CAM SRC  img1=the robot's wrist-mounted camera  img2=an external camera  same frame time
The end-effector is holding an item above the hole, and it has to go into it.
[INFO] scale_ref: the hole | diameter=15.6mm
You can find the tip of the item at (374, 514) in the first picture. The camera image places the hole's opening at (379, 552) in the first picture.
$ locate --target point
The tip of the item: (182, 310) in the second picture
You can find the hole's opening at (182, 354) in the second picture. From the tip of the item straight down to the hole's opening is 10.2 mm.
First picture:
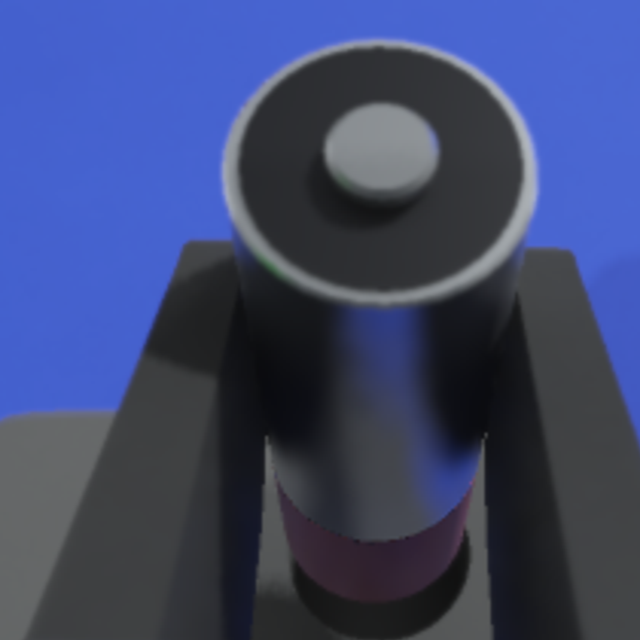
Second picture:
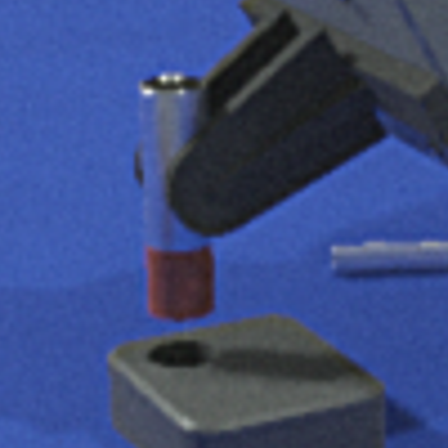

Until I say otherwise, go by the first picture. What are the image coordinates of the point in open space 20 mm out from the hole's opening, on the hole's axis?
(382, 471)

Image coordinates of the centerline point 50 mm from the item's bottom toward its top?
(381, 163)

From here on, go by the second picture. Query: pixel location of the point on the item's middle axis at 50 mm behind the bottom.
(173, 82)

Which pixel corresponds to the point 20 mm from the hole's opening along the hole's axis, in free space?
(179, 266)

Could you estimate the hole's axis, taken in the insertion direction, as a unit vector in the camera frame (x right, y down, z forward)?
[0.01, 0.93, 0.36]

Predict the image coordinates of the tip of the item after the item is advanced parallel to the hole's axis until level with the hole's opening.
(183, 354)

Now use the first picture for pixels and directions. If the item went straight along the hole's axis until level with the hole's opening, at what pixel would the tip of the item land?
(373, 552)
